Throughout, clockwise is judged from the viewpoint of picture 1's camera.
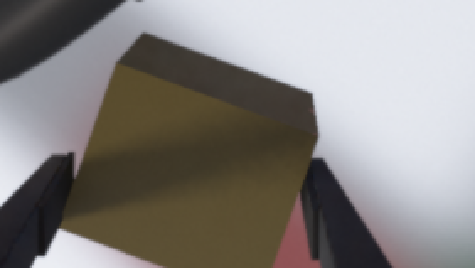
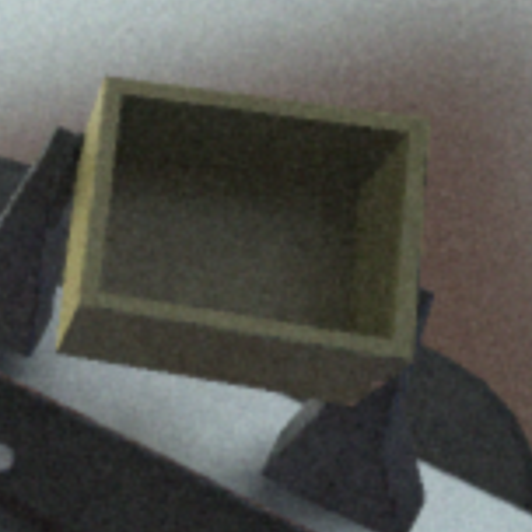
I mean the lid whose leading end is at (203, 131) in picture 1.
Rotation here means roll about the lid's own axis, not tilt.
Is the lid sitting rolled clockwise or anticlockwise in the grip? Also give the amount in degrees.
19° clockwise
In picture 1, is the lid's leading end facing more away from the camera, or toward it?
Away
